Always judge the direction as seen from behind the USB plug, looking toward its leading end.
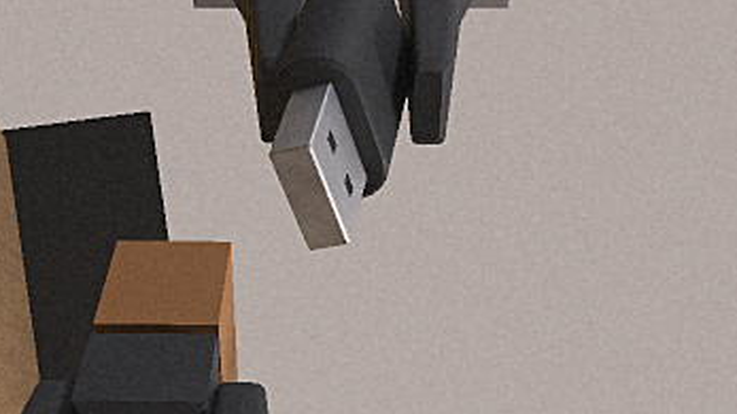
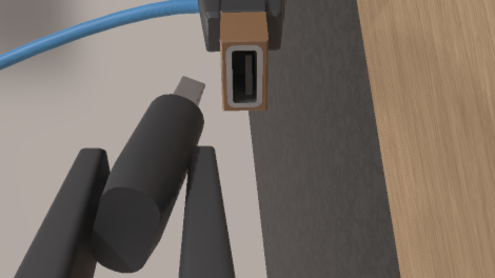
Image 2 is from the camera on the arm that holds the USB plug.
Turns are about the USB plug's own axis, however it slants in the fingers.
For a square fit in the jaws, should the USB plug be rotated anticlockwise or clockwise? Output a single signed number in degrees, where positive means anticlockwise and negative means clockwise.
20
